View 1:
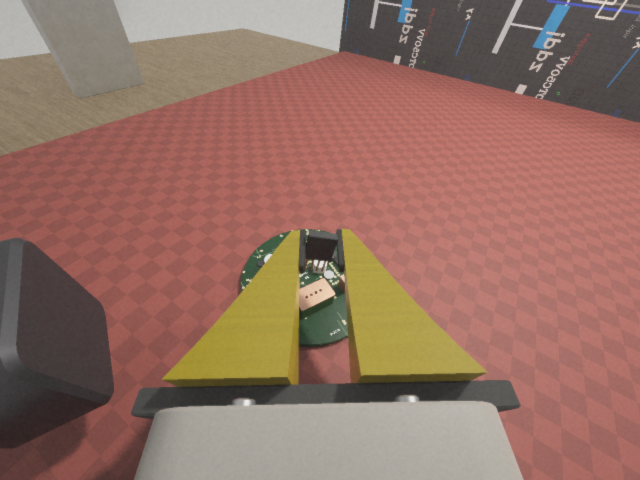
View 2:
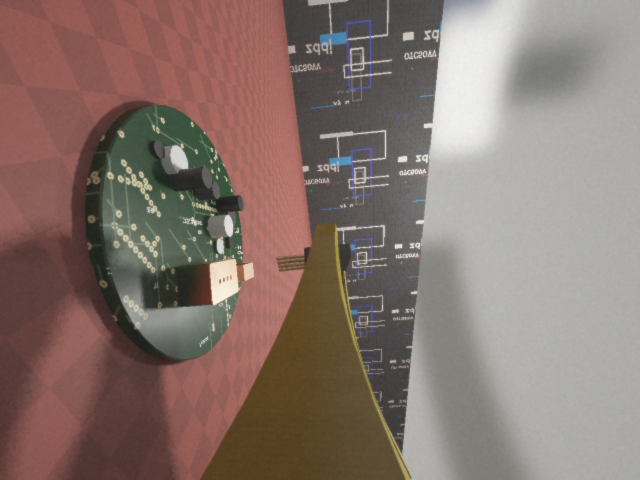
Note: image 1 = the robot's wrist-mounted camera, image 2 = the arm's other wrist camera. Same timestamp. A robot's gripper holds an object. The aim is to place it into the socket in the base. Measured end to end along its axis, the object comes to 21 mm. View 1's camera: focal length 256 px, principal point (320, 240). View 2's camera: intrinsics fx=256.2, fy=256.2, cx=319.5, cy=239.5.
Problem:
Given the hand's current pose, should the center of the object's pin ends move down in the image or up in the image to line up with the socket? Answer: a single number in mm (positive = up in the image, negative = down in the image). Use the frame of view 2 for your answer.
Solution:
-3
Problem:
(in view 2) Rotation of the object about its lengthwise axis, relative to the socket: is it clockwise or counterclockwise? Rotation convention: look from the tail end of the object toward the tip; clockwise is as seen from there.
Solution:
Clockwise
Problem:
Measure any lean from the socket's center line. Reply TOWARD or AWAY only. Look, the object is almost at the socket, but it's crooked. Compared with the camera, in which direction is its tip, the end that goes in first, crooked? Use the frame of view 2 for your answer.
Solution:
TOWARD
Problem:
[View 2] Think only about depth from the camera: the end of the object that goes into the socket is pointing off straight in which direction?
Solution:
Toward the camera
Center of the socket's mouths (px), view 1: (313, 293)
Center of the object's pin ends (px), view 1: (313, 269)
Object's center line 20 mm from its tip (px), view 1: (323, 236)
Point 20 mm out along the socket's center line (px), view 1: (316, 268)
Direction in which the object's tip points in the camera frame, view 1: [-0.20, 0.72, 0.67]
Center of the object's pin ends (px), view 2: (277, 264)
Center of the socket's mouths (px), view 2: (225, 279)
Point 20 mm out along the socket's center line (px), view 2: (294, 273)
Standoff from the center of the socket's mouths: 15 mm
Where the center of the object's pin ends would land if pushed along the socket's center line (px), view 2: (225, 269)
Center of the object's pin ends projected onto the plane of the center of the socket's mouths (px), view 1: (311, 288)
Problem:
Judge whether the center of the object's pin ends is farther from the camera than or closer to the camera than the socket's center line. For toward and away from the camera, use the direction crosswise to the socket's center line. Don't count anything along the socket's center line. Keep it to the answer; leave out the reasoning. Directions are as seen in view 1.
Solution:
Farther
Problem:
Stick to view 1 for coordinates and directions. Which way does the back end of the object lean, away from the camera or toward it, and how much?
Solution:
Away from the camera, 5 degrees.
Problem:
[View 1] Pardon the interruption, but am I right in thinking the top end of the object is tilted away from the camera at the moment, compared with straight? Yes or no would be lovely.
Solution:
Yes
